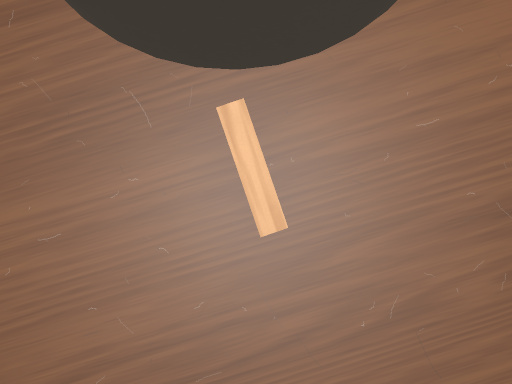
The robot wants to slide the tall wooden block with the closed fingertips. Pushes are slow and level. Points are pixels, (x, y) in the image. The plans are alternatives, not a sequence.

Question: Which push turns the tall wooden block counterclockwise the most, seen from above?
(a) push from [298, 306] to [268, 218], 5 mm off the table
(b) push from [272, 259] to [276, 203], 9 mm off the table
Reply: (b)
